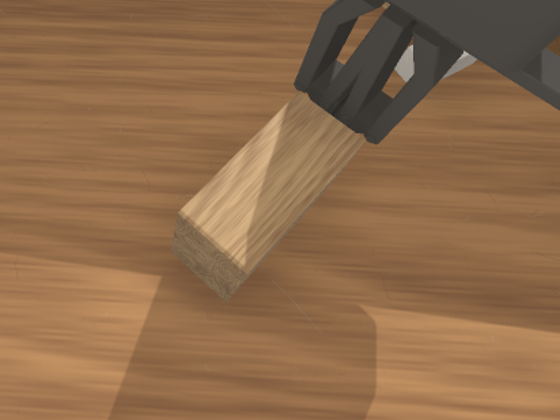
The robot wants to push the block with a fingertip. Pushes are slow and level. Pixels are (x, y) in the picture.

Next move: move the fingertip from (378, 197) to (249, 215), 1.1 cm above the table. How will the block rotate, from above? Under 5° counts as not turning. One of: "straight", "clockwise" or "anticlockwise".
anticlockwise
